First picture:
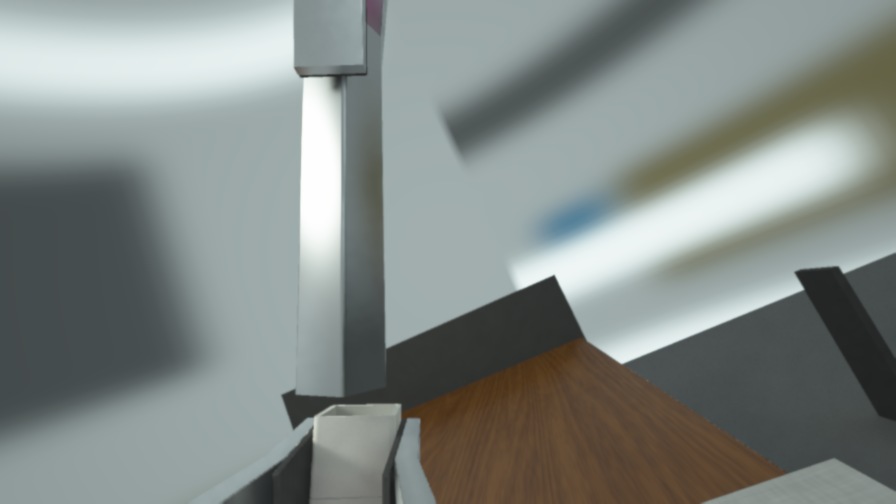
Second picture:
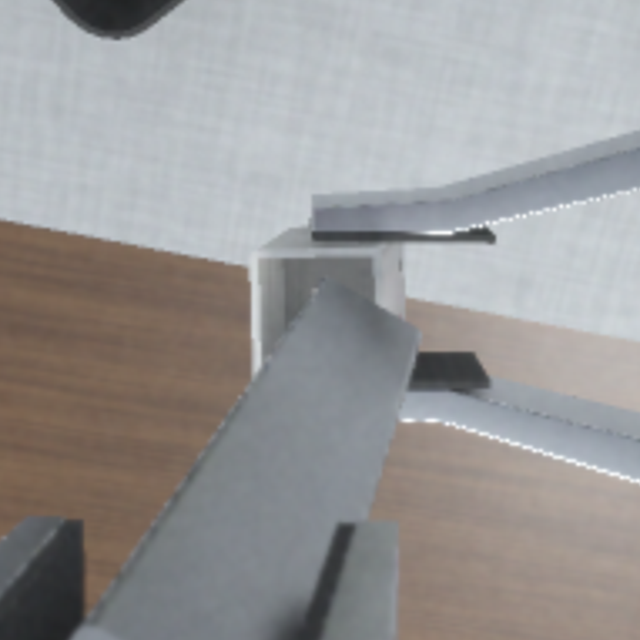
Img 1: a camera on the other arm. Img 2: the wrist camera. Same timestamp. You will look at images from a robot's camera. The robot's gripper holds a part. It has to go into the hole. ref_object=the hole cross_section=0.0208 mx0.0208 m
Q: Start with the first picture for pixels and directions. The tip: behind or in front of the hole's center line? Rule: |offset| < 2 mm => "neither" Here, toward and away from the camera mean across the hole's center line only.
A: in front
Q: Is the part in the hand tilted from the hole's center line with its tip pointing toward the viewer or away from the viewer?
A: away
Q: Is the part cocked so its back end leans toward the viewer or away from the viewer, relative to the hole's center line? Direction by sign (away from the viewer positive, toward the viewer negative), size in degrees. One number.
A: -2
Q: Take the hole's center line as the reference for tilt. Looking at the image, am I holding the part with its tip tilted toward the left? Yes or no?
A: No
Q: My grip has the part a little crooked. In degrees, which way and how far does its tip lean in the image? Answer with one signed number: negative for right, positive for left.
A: -2°
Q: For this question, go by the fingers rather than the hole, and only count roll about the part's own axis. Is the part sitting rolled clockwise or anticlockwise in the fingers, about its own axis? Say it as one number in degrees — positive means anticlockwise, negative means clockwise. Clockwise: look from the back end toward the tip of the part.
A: -30
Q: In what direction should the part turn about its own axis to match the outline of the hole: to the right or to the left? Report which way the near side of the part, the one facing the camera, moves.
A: right
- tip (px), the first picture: (342, 390)
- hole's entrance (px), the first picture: (361, 410)
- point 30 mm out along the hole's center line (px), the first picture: (364, 315)
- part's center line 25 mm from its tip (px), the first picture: (342, 308)
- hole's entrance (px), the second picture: (317, 315)
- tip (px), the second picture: (346, 353)
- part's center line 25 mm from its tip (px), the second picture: (324, 397)
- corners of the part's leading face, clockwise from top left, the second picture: (324, 273), (425, 332), (367, 432), (267, 374)
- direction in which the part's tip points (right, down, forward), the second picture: [0.03, -0.02, 1.00]
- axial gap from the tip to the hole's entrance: 0.0068 m
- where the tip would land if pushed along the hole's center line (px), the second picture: (352, 344)
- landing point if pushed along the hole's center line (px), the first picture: (341, 413)
